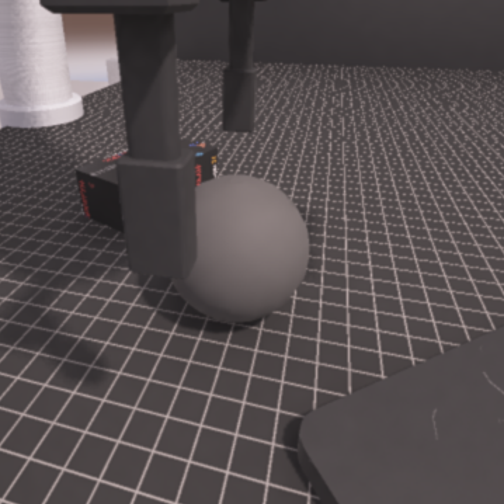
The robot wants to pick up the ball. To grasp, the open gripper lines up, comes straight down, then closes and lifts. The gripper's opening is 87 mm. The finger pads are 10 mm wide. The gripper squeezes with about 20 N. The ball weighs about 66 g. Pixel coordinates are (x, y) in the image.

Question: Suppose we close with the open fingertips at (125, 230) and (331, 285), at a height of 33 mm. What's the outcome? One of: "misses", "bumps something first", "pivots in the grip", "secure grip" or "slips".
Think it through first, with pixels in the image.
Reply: Way in: clear.
The fingers overlap it by 25 mm from their tips.
Width at the pads: 55 mm
Once gripped, the pads press on it about 20° from head-on.
Weight: about 66 g
Center of mass: (235, 246), 13 mm horizontally from the middle of where it's gripped
The pads can hold that.
Answer: secure grip
